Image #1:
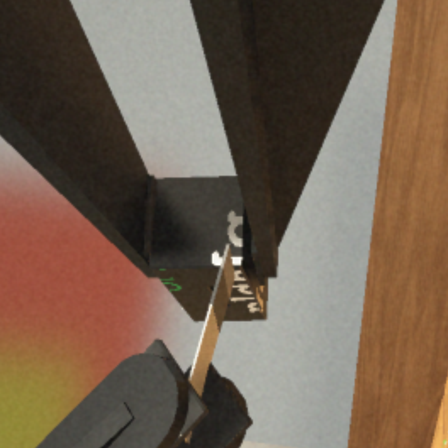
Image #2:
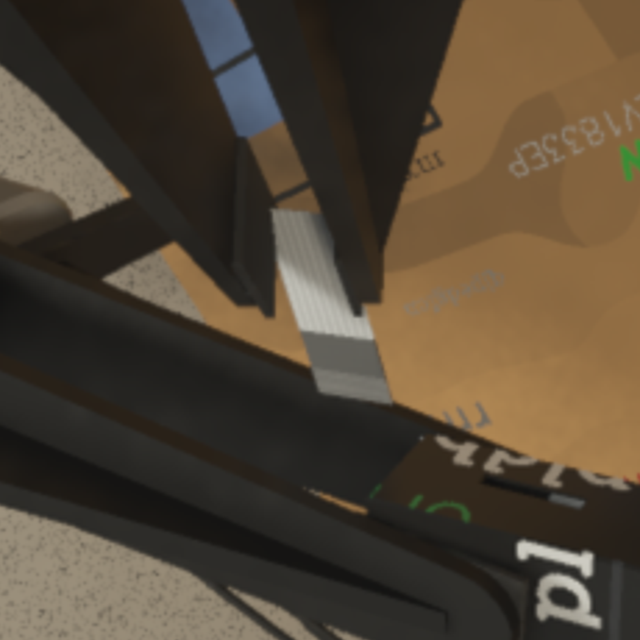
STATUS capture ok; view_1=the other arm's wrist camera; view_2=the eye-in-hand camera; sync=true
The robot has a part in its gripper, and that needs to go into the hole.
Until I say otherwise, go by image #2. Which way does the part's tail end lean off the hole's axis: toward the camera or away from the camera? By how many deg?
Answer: 6° toward
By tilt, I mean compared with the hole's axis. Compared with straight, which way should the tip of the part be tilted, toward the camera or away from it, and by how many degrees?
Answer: Toward the camera, 6°
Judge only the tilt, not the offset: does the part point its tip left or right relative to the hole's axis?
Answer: right
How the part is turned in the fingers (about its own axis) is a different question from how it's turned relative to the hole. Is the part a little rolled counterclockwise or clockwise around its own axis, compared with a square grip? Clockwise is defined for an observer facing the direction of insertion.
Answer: clockwise
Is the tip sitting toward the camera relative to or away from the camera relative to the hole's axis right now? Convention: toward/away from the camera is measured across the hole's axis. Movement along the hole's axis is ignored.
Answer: away
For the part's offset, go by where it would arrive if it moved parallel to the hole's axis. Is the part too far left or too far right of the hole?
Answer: left
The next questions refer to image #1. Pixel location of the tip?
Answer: [231, 261]
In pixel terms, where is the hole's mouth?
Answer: [219, 297]
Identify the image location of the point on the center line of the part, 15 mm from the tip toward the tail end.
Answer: [206, 349]
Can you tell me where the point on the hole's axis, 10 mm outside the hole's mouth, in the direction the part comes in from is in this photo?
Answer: [217, 348]
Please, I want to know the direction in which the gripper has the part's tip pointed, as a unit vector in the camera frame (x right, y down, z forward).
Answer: [0.20, -0.87, 0.45]
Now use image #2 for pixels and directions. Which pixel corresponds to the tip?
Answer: [356, 397]
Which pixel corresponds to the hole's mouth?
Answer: [531, 490]
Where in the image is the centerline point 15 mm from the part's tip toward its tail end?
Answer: [326, 301]
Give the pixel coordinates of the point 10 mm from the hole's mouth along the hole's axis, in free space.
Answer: [532, 416]
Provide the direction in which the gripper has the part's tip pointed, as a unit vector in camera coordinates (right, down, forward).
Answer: [0.20, 0.85, 0.49]
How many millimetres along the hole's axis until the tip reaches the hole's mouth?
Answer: 2.6 mm
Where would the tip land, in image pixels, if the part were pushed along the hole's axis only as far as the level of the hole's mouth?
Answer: [357, 414]
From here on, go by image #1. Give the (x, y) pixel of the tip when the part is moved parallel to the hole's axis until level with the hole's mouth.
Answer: [231, 245]
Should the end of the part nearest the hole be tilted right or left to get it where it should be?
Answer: left
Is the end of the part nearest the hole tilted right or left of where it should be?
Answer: right
